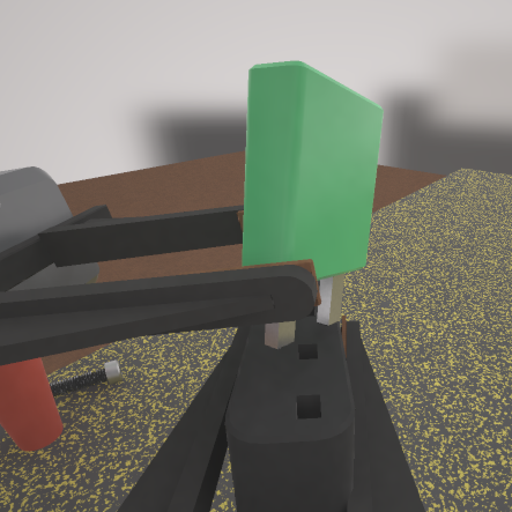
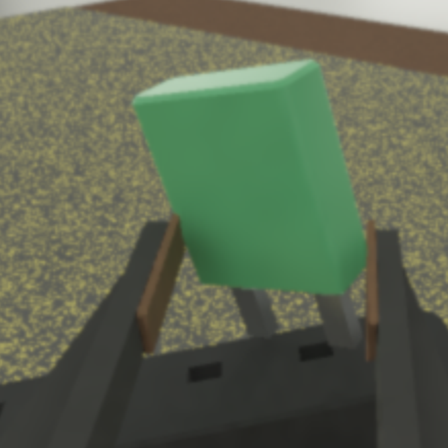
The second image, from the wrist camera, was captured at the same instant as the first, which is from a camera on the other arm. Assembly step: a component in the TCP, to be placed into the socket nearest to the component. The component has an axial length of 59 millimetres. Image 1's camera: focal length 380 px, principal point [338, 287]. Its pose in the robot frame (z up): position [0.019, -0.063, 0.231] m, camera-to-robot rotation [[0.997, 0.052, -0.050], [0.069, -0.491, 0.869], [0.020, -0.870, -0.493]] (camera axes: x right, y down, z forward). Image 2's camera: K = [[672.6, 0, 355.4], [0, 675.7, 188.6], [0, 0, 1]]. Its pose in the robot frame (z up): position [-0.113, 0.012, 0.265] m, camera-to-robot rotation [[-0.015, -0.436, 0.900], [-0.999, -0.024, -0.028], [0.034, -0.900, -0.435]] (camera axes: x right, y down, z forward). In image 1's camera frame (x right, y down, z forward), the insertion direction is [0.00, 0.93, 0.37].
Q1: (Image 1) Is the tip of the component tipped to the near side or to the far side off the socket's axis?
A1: Near side

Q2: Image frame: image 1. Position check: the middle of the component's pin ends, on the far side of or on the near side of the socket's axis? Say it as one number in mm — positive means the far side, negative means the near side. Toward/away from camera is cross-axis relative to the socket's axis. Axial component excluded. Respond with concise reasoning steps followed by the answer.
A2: Image 1: tip at [306, 332], socket at [308, 375]
Image 2: tip at [303, 338], socket at [363, 342]
Let g be the gap along the axis, d the offset away from image 1's camera, and s the offset to the right in image 1
s ≈ -0.1 mm
In image 1 it looks 11.2 mm out along the axis: 0.82 g + 0.57 d = 11.2
In image 2 it looks -13.0 mm across the axis (right is positive): -0.99 d - 0.11 s = -13.0
Solving: g = 4.5 mm, d = 13.1 mm
Final answer: +13.1

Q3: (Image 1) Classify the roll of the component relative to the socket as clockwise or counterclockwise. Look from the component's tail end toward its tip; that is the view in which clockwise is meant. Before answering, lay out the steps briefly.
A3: Across its tip, its midline runs from [300, 330] to [312, 334]
Matched to the socket, that would run from [298, 332] to [313, 333]
So it's rolled about 36° clockwise
Final answer: Clockwise

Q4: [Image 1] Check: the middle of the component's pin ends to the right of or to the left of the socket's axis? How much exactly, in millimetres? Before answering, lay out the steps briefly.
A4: Tip at [306, 332], socket at [308, 375]
Gap along the axis ≈ 4.5 mm
Pushed straight in, it lands at [306, 347]
Its miss has a component of 0.5 px left
Scale that way ≈ 3.95 px/mm
Offset = 0.5 / 3.95 = 0.1 mm
Final answer: Left, 0.1 mm

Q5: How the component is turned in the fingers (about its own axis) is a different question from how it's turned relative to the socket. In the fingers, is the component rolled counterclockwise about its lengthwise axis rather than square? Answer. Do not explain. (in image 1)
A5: No
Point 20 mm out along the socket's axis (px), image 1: [305, 298]
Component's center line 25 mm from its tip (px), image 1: [313, 238]
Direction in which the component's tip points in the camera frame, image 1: [-0.10, 0.96, 0.25]
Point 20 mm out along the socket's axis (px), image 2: [355, 268]
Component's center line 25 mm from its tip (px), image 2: [272, 238]
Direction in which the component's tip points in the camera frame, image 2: [0.23, 0.90, 0.37]
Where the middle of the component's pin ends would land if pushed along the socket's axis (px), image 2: [306, 353]

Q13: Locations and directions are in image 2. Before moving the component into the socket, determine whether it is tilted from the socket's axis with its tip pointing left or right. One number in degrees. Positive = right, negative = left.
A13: +7

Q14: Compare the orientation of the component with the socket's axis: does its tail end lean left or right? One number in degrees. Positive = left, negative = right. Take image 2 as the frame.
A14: +7
